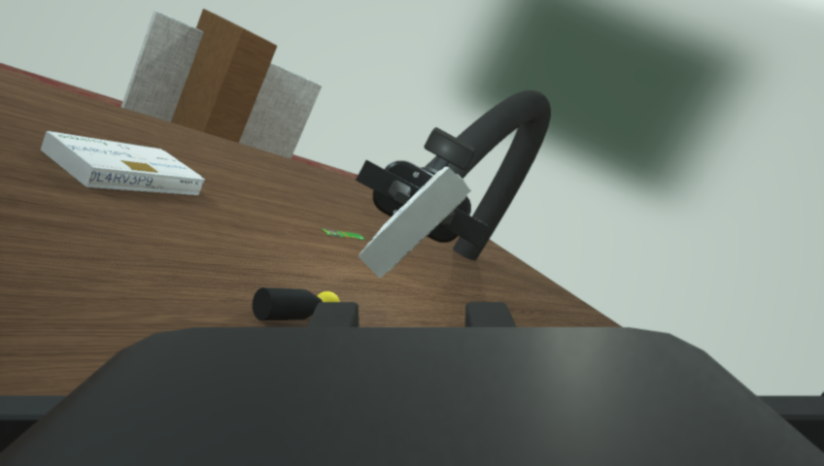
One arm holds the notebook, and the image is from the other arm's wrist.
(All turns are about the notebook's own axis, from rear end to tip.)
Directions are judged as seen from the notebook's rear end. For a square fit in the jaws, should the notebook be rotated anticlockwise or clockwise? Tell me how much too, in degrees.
clockwise, 17°

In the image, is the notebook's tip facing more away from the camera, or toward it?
toward

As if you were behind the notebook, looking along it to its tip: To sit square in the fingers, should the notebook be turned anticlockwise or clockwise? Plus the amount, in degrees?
clockwise, 17°

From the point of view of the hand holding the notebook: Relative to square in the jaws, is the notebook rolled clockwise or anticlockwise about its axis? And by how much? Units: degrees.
anticlockwise, 17°
